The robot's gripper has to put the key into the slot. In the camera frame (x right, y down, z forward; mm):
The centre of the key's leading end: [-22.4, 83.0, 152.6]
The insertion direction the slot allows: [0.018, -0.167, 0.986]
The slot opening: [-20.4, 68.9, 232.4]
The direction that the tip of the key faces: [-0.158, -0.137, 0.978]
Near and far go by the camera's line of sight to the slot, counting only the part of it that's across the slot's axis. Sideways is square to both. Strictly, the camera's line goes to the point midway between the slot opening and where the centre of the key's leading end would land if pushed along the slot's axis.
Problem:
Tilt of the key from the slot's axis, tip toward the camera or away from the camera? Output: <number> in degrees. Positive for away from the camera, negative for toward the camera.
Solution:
+4
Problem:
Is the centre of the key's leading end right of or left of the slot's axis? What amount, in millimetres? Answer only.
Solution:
0 mm
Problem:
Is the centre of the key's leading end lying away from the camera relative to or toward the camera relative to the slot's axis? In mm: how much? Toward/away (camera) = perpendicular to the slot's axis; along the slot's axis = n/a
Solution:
Away, 1 mm
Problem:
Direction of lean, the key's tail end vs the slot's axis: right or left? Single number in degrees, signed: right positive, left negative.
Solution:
+9
